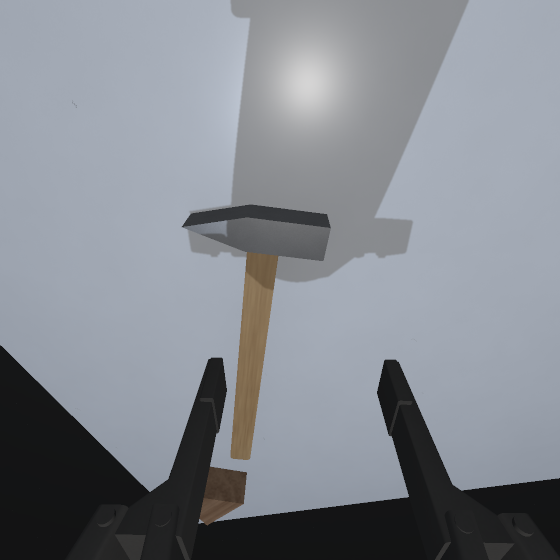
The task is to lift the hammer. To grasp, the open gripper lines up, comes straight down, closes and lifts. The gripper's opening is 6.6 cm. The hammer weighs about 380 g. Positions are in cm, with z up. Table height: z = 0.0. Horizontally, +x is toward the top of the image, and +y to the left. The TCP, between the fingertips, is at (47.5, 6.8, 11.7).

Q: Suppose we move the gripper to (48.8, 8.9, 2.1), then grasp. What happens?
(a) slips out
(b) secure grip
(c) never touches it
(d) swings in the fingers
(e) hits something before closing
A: e

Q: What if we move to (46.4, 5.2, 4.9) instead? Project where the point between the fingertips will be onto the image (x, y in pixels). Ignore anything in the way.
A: (324, 302)

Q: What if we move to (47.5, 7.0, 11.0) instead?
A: (298, 361)

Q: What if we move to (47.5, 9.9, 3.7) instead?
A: (249, 276)

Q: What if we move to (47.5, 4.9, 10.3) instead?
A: (343, 352)

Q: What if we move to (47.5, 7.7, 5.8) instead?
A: (283, 295)

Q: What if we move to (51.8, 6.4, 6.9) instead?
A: (310, 235)

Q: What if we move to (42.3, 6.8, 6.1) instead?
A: (296, 364)

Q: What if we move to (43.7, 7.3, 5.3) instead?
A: (289, 339)
